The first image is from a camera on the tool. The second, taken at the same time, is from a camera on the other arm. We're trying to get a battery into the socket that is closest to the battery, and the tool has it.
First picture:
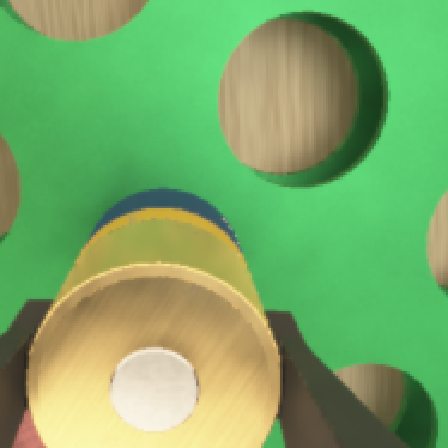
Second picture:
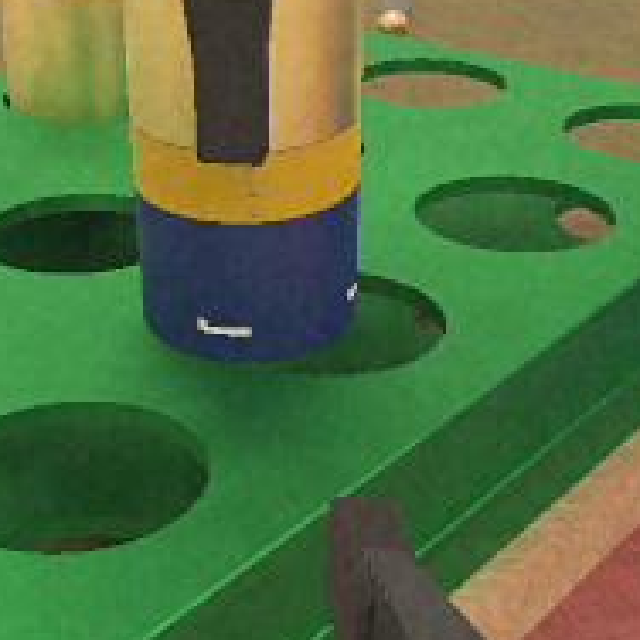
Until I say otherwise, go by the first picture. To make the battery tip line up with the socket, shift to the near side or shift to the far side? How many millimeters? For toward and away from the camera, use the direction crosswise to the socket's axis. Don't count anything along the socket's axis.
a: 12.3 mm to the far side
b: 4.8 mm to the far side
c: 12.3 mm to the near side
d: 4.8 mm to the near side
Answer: a
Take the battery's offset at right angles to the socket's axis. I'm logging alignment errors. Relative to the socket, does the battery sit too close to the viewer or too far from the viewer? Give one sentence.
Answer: It sits too close to the viewer.
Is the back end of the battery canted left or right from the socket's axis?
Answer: Left
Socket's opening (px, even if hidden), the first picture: (162,319)
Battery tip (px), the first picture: (163,265)
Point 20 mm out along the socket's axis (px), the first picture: (165,355)
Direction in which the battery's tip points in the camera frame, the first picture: [-0.04, -0.22, 0.97]
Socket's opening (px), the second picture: (329,319)
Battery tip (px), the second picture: (249,308)
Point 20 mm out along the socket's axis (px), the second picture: (331,198)
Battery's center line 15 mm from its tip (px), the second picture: (247,221)
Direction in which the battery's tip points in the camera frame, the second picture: [0.02, 0.85, 0.52]
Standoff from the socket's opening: 1.0 mm
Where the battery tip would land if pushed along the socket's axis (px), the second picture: (249,314)
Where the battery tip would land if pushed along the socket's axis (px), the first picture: (163,264)
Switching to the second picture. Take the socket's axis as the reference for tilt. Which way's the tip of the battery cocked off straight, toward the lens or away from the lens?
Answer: Away
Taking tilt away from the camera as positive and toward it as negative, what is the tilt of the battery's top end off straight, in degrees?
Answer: -3.2°
